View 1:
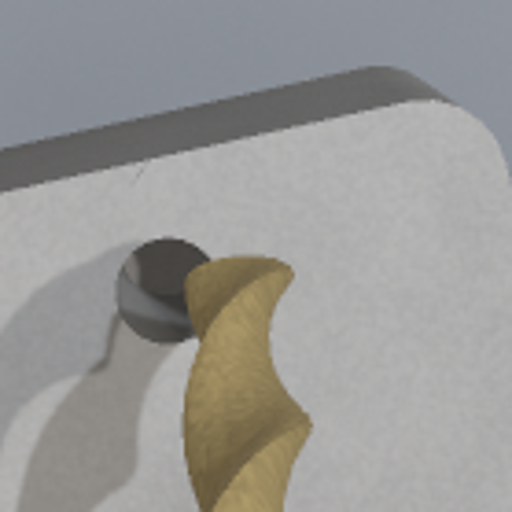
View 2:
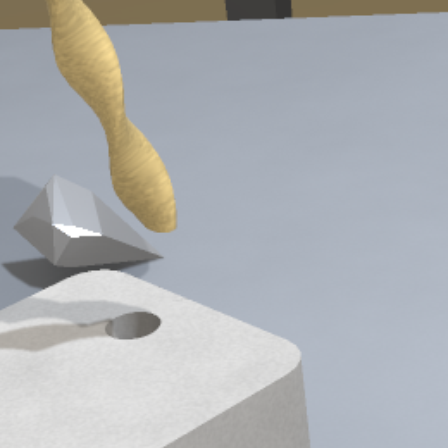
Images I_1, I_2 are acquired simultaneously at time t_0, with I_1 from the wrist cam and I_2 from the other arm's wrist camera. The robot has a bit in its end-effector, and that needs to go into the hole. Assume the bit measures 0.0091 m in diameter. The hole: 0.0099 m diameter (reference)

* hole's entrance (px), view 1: (168, 291)
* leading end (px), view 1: (239, 278)
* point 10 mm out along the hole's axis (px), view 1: (169, 317)
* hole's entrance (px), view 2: (132, 325)
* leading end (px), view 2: (159, 223)
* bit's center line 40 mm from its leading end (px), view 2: (63, 6)
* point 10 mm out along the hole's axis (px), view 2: (124, 274)
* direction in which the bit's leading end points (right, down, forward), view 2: [0.36, 0.77, 0.52]
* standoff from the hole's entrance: 19.6 mm
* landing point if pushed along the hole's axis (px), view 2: (175, 327)
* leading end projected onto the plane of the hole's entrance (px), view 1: (229, 232)

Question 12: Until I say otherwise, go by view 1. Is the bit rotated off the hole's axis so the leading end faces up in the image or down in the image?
up

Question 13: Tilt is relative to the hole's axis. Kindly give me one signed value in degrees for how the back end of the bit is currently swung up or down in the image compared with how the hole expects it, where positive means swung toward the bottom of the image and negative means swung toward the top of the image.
+14°

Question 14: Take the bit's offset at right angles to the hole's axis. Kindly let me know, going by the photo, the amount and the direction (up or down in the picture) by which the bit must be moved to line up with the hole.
Down, 5.5 mm

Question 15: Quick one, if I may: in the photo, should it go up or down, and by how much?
Down, 5.5 mm

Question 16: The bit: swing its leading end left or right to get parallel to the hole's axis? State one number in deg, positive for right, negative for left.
-1

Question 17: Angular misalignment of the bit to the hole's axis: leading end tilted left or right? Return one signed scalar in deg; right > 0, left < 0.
+1

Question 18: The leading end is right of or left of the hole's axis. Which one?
right
